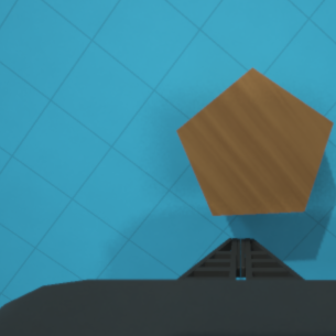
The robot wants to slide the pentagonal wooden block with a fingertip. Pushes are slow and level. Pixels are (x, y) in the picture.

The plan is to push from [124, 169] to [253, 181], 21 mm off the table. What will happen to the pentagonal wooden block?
It slides, and turns counterclockwise by about 35° (seen from above).
